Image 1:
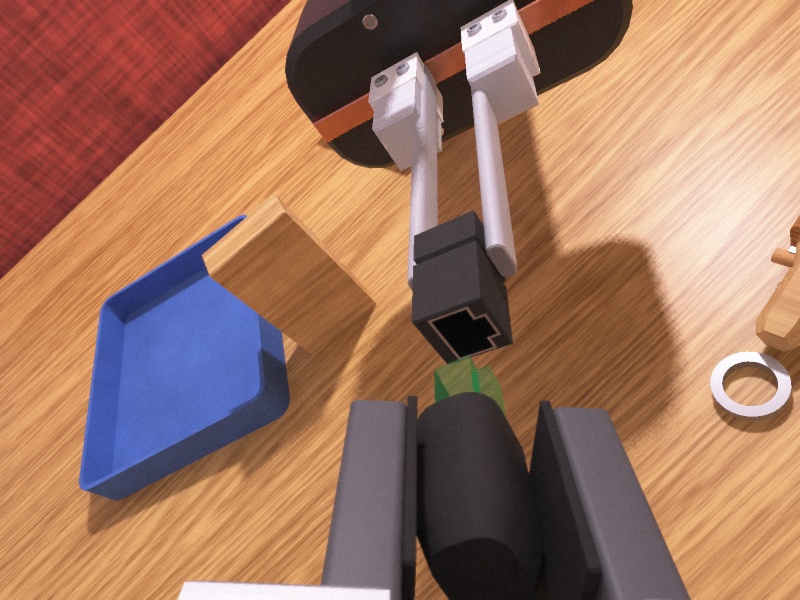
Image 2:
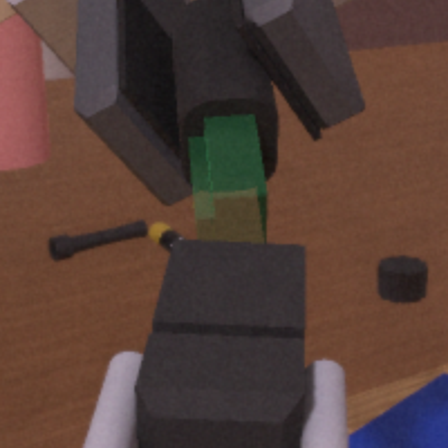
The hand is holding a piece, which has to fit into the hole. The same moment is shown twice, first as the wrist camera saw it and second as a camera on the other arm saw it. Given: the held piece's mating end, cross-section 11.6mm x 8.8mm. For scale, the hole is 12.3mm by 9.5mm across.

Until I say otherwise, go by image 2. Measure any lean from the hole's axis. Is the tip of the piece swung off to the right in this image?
Yes.
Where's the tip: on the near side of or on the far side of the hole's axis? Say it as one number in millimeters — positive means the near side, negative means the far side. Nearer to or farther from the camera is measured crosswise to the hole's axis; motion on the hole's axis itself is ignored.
1.3
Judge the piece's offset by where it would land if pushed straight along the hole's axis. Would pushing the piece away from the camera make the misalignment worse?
No
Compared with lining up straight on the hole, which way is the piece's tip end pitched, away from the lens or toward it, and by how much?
Away from the lens, 18°
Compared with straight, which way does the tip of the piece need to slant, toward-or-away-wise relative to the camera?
Toward the camera
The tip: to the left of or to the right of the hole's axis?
left
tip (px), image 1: (466, 386)
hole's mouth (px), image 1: (463, 334)
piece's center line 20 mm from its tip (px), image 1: (472, 462)
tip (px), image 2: (240, 228)
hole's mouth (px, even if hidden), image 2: (239, 297)
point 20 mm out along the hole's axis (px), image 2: (249, 214)
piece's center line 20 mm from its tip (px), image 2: (226, 123)
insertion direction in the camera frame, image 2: [0.00, 0.48, -0.88]
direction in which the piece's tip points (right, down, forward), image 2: [0.15, 0.73, -0.66]
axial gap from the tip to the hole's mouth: 13.5 mm
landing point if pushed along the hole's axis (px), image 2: (232, 286)
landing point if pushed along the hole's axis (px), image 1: (463, 329)
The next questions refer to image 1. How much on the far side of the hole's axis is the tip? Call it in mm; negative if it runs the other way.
-1.6
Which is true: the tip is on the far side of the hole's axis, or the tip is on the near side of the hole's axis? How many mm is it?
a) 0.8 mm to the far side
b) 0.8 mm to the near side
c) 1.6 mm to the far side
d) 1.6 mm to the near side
d
